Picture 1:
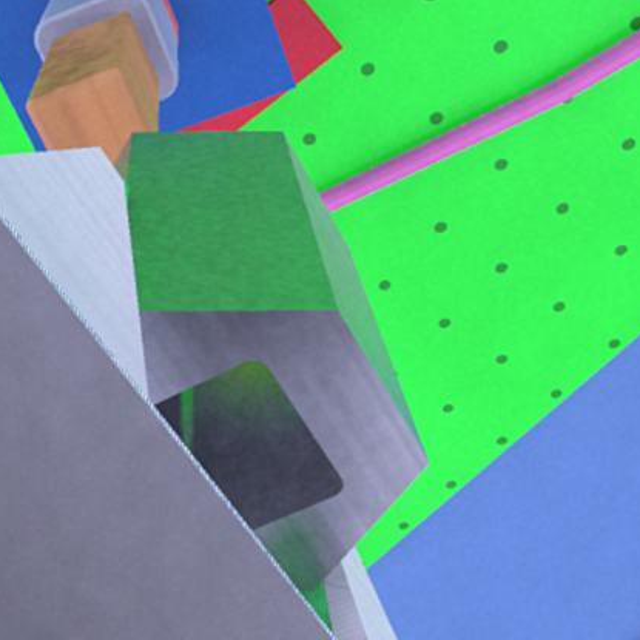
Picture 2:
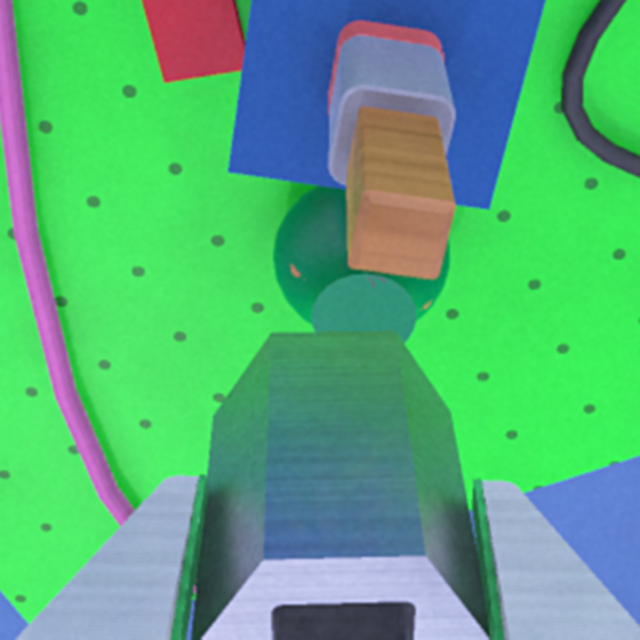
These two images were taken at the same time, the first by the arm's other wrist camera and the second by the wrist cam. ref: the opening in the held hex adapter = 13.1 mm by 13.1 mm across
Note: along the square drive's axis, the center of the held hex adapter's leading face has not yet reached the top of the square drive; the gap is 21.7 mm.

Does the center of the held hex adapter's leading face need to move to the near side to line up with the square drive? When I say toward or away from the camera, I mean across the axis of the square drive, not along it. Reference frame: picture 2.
yes
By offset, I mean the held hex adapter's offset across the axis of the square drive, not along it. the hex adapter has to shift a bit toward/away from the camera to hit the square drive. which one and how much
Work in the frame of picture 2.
toward, 9 mm
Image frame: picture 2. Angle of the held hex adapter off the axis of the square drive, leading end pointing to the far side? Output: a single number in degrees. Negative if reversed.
-1
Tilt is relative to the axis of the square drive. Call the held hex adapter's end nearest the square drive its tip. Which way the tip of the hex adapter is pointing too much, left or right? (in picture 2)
It points too much to the left.
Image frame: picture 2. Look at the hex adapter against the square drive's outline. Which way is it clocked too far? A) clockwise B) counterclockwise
B
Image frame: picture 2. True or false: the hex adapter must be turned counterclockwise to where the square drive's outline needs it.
False
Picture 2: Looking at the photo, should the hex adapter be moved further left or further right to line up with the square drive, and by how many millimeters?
Further right, 10 mm
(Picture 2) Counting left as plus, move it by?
-10 mm
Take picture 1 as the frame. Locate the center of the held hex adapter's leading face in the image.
[206, 244]
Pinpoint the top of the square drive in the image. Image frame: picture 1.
[91, 133]
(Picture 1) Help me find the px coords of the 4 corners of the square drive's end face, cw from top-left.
[33, 110], [114, 80], [148, 155], [70, 184]
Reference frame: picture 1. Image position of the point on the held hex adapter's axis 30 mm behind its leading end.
[219, 453]
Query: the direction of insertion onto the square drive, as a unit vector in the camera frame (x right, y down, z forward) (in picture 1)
[0.00, -0.46, 0.89]
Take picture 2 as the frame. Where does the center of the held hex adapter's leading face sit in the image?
[332, 412]
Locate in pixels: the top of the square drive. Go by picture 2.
[401, 240]
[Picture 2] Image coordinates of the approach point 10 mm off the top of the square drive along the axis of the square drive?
[406, 285]
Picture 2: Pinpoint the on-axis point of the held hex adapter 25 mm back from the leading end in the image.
[340, 594]
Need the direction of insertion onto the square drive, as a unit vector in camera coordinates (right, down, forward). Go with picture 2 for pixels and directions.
[-0.01, -0.43, 0.90]
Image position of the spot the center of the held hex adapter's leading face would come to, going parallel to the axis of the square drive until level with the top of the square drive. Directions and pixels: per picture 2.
[332, 301]
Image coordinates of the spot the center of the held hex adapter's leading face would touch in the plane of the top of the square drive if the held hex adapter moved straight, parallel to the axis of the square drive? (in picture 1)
[199, 154]
